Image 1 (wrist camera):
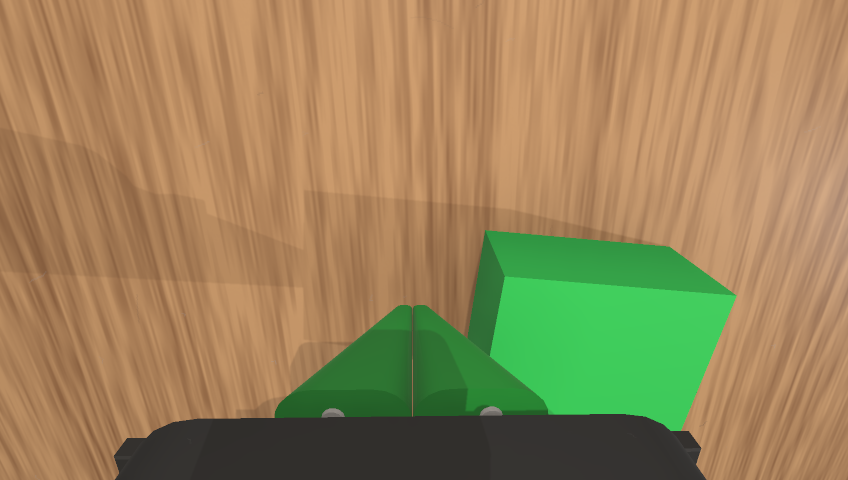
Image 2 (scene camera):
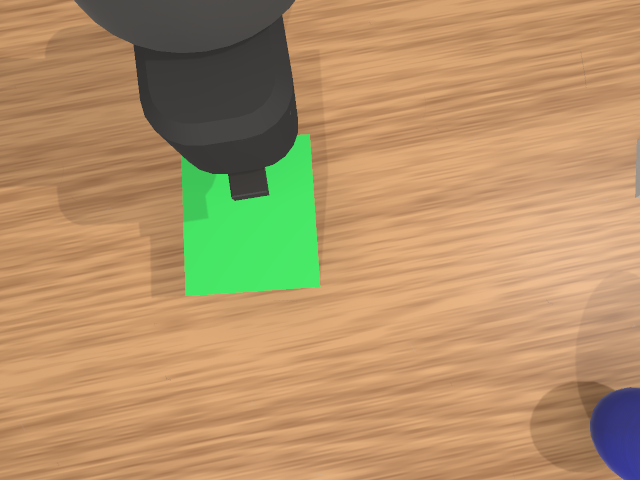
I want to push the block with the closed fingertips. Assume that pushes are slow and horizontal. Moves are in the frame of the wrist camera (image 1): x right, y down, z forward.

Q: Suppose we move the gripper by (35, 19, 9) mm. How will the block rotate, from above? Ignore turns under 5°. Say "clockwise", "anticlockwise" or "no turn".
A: anticlockwise

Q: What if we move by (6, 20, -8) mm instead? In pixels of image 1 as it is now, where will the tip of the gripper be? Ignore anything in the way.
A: (429, 380)

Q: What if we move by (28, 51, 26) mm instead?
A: (479, 427)
